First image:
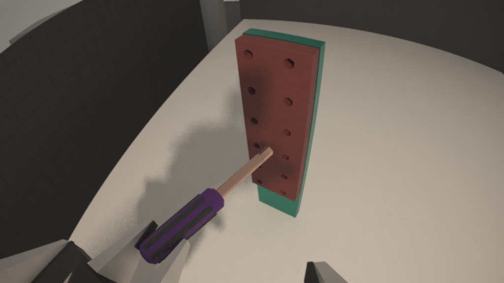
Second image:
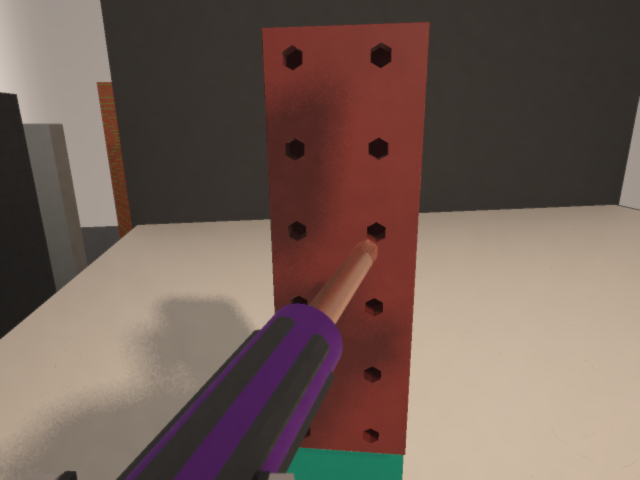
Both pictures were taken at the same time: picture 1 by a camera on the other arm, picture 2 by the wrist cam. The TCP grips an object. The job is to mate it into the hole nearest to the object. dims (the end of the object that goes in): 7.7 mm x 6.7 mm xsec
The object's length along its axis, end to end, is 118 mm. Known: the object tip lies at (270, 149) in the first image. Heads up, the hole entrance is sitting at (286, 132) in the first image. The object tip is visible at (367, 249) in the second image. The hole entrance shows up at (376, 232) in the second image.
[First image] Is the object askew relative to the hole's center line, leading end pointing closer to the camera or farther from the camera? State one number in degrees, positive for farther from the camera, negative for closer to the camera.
-10.0

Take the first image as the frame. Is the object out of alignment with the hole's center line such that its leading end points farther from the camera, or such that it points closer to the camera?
Closer

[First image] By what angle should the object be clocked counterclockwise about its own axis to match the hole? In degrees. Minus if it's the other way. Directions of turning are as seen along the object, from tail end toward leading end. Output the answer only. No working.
0.5

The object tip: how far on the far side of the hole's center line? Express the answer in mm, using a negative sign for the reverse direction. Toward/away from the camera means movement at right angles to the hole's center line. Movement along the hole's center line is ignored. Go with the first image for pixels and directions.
1.3

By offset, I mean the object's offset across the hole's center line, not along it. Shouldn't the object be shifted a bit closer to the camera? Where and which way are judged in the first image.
Yes

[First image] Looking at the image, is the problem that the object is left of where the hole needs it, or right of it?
It's left of it.

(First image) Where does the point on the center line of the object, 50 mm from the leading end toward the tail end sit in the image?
(219, 193)

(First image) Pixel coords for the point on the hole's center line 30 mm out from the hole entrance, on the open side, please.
(268, 158)

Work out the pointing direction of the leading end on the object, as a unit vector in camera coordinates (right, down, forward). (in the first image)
[0.71, -0.60, 0.38]

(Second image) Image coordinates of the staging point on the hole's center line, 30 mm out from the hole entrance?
(378, 257)

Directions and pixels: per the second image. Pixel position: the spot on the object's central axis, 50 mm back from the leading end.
(311, 329)

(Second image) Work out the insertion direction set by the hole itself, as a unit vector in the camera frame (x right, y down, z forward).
[0.11, -0.27, 0.96]

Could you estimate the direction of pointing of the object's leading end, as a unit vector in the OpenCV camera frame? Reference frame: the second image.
[0.35, -0.34, 0.87]

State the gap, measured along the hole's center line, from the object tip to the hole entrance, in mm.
21.9 mm

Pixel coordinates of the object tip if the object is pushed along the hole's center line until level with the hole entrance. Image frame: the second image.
(367, 232)

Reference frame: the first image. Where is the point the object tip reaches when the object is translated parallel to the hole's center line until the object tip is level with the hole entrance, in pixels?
(282, 131)

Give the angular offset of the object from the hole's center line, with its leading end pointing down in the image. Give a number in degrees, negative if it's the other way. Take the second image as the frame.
-4.7

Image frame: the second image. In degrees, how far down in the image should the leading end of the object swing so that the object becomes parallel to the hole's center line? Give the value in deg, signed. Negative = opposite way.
4.7
